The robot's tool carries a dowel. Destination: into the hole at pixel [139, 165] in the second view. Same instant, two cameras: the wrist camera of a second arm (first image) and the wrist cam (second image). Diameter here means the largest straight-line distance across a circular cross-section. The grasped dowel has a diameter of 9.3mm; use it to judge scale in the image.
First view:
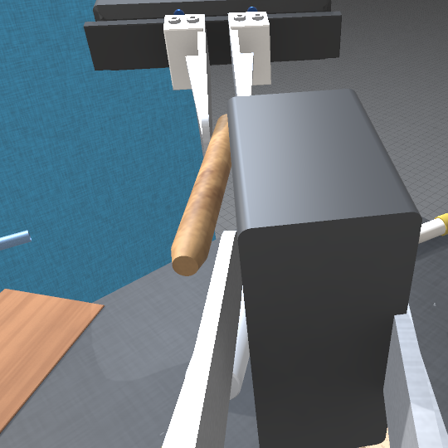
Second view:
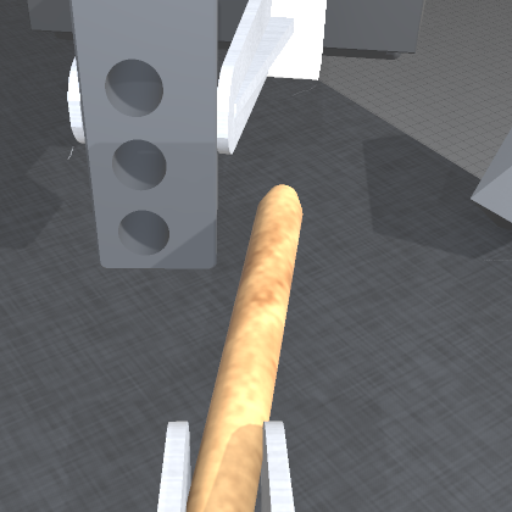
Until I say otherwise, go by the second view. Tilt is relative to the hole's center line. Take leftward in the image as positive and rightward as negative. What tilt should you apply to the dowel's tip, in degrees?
9°
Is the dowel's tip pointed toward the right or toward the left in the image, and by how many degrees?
Toward the right, 9°
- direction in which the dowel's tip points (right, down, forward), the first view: [0.00, 0.53, -0.85]
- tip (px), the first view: (185, 266)
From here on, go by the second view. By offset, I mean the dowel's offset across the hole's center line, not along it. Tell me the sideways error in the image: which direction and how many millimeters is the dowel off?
Right, 29.5 mm
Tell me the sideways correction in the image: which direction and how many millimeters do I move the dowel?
Left, 29.5 mm
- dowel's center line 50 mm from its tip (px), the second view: (249, 364)
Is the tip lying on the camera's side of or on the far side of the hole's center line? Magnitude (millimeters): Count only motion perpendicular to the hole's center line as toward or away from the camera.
far side, 5.8 mm
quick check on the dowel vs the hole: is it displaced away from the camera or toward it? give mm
away from the camera, 5.8 mm
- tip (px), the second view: (282, 198)
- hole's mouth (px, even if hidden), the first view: (305, 234)
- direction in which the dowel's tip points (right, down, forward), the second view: [0.15, -0.69, 0.71]
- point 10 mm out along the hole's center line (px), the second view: (135, 188)
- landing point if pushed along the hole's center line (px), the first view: (185, 268)
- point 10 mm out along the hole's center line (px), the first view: (299, 209)
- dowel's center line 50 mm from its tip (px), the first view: (216, 167)
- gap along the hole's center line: 0.7 mm
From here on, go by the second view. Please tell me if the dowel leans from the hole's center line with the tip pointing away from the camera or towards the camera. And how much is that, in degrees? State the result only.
towards, 5 degrees
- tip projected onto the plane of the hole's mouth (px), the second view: (282, 196)
